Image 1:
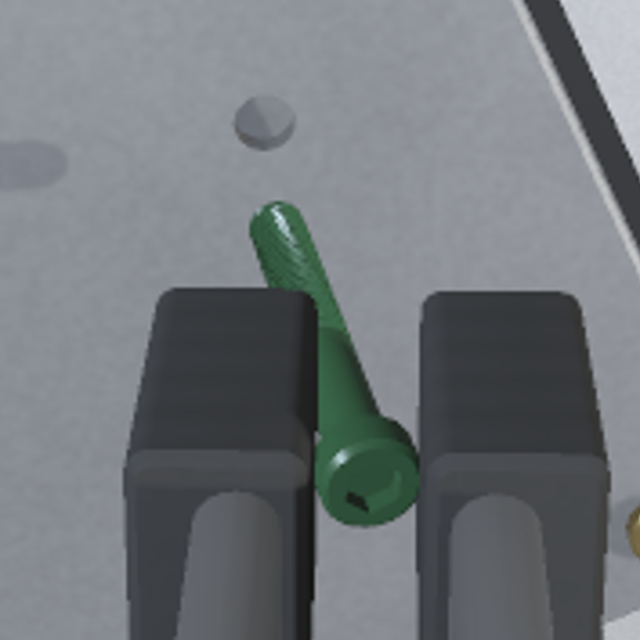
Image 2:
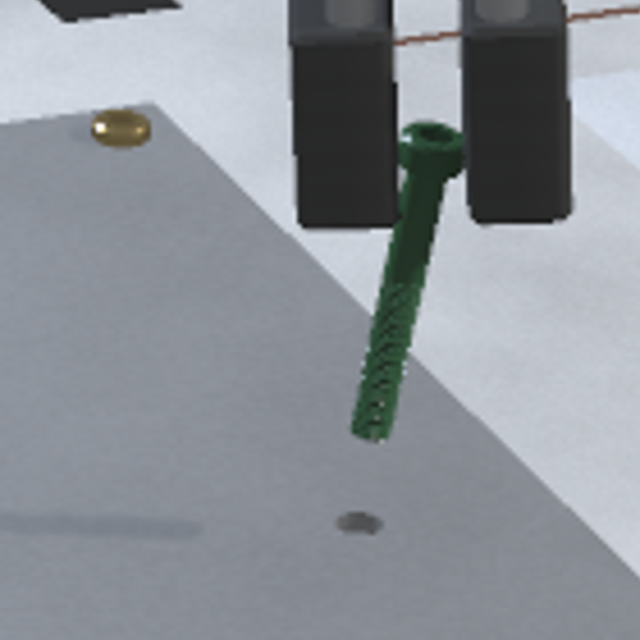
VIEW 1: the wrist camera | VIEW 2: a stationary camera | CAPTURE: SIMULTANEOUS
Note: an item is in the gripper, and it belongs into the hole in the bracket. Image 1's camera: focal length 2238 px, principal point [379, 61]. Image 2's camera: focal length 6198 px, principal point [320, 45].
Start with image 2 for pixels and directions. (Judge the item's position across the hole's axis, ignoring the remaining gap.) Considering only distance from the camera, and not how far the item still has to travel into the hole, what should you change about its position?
Move it farther from the camera

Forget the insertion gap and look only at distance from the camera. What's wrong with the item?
Too close to the camera.

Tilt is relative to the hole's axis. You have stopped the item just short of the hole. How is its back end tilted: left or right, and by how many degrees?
Right, 7°

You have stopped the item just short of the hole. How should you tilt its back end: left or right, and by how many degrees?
Left, 7°

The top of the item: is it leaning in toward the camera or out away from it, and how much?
In toward the camera, 2 degrees

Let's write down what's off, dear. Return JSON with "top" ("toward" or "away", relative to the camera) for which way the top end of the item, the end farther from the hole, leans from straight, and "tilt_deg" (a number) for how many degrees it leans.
{"top": "toward", "tilt_deg": 2}
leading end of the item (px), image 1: [276, 225]
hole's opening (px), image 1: [264, 122]
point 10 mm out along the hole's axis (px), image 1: [274, 204]
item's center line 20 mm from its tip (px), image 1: [357, 443]
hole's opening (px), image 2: [359, 523]
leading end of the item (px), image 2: [369, 432]
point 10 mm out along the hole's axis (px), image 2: [368, 396]
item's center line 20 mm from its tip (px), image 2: [425, 178]
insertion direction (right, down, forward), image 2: [-0.06, 0.91, 0.40]
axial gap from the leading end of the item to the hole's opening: 8.3 mm
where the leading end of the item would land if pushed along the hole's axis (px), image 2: [362, 538]
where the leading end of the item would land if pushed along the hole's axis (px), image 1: [267, 156]

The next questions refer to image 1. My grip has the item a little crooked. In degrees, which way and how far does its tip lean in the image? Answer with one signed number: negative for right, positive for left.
7°

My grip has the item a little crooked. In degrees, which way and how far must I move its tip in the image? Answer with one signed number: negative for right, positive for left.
-7°
